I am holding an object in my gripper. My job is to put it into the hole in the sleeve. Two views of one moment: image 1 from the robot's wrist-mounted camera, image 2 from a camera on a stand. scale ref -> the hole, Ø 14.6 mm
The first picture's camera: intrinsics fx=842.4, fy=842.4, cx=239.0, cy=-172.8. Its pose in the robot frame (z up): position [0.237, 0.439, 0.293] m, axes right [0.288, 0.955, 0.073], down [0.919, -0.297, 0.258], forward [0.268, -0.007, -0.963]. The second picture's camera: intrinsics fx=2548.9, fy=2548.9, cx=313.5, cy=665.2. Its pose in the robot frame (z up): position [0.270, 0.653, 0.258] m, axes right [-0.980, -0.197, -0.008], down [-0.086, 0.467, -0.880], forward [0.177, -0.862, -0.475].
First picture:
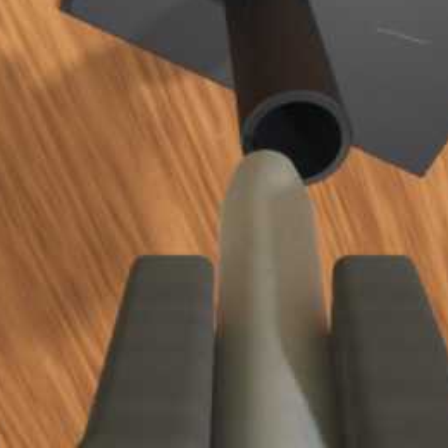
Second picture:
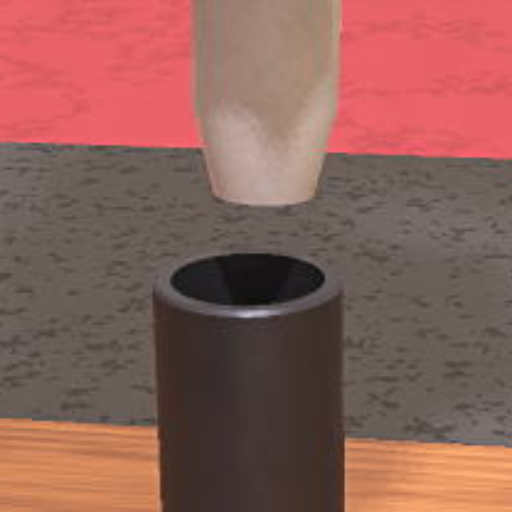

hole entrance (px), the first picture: x=297, y=141
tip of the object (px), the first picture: x=265, y=176
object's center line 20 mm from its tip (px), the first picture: x=269, y=279
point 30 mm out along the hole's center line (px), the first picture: x=330, y=288
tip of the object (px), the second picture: x=264, y=193
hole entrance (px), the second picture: x=247, y=279
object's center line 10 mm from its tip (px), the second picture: x=265, y=87
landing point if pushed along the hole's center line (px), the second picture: x=265, y=258
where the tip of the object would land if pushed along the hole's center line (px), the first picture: x=260, y=150

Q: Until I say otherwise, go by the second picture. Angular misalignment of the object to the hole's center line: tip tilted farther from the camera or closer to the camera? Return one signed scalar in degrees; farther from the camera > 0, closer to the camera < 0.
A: -4

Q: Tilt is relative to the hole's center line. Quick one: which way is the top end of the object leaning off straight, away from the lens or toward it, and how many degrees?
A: Away from the lens, 4°

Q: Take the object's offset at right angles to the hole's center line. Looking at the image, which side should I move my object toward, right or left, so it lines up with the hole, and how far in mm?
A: Left, 1.7 mm

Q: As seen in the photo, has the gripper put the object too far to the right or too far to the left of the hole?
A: It has put it too far to the right.

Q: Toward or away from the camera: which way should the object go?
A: Toward the camera
